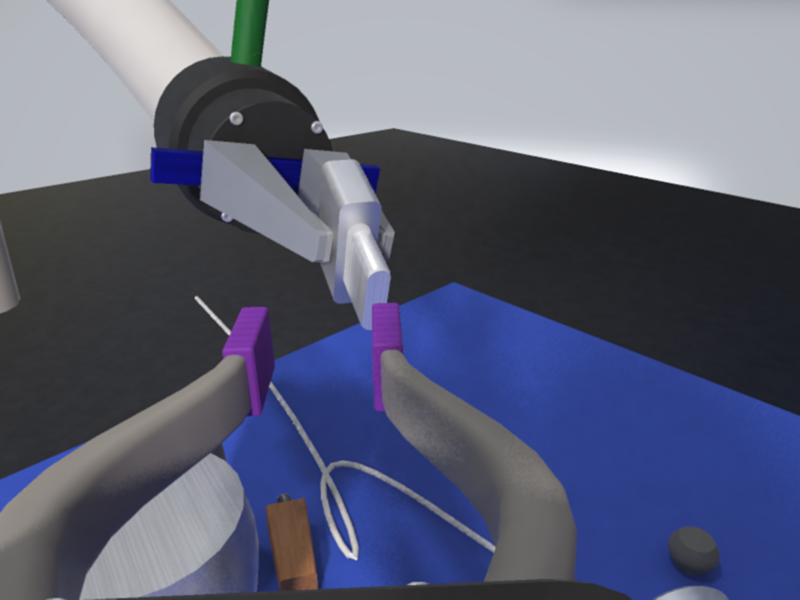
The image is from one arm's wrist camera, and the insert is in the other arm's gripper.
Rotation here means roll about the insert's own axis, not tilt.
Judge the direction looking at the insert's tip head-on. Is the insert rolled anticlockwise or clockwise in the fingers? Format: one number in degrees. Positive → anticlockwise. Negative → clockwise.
12
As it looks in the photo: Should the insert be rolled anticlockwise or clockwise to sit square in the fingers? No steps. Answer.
clockwise
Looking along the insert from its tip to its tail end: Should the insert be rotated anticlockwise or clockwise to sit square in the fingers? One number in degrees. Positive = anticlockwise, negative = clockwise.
-12
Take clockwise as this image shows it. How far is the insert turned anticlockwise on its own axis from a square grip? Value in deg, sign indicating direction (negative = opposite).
12
